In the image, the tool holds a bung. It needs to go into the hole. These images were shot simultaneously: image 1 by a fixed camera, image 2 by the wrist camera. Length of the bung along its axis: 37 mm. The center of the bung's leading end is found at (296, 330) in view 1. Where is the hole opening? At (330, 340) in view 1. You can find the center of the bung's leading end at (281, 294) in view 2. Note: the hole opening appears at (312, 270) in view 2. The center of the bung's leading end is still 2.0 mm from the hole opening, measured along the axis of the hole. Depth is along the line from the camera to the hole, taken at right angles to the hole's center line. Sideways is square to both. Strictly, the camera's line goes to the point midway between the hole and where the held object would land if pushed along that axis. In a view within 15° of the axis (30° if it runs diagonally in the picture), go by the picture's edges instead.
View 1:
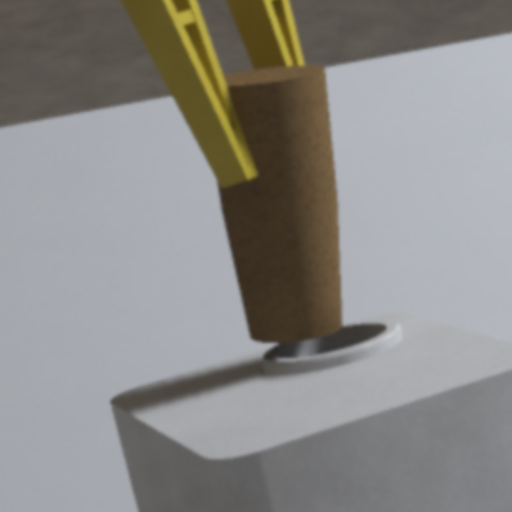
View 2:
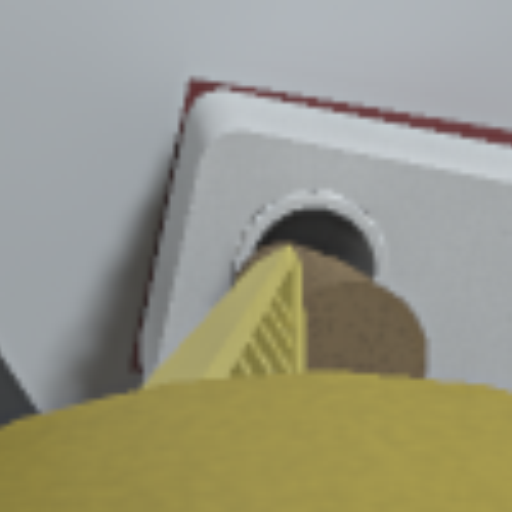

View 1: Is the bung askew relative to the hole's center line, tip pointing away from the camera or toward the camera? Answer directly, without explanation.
away

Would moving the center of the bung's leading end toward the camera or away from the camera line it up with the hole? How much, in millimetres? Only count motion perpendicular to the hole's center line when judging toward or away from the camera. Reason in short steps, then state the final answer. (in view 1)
View 1: tip at (296, 330), hole at (330, 340)
View 2: tip at (281, 294), hole at (312, 270)
Let g be the gap along the axis, d the offset away from view 1's camera, and s the offset to the right in view 1
s ≈ -4.3 mm
In view 1 it looks 2.5 mm out along the axis: 0.98 g + 0.2 d = 2.5
In view 2 it looks 1.0 mm out along the axis: 0.28 g - 0.78 d - 0.56 s = 1.0
Solving: g = 2.0 mm, d = 2.5 mm
Answer: toward, 2.5 mm
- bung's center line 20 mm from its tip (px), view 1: (278, 193)
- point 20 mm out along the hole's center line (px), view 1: (297, 204)
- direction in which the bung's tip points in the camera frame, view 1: [0.10, 0.98, 0.20]
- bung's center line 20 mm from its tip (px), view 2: (315, 328)
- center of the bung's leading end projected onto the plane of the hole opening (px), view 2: (280, 290)
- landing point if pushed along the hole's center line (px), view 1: (299, 344)
